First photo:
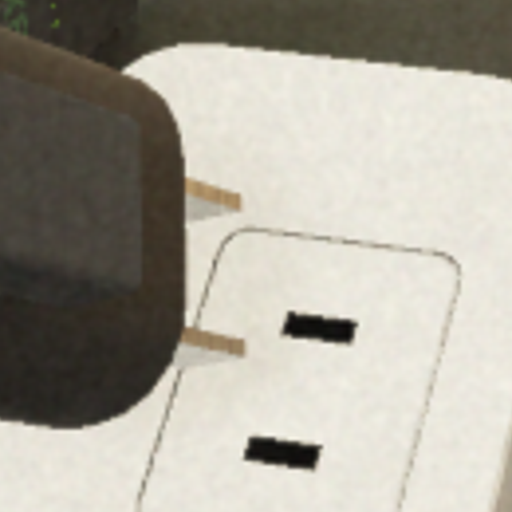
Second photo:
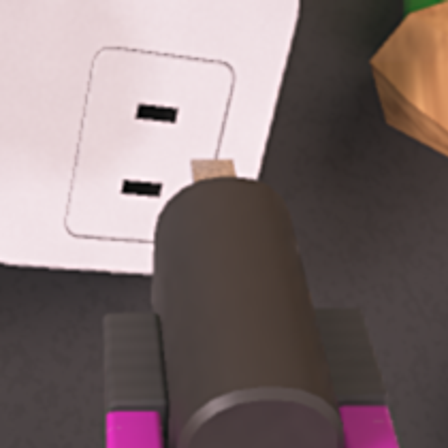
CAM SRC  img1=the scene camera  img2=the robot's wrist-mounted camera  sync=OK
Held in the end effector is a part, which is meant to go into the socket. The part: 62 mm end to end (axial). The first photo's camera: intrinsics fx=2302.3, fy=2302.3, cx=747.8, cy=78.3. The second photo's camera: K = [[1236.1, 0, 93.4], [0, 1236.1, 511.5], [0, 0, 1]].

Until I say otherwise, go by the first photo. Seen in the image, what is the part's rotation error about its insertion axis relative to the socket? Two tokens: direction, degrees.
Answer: anticlockwise 13

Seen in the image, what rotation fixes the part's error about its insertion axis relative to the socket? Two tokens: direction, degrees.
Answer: clockwise 13

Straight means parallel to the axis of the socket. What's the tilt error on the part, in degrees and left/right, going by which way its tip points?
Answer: 16° right

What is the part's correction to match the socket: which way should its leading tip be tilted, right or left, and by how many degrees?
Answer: Left, 16 degrees

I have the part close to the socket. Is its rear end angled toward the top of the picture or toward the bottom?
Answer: Bottom

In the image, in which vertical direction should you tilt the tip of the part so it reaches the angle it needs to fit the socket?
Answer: Down

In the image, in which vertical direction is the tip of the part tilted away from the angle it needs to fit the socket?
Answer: Up
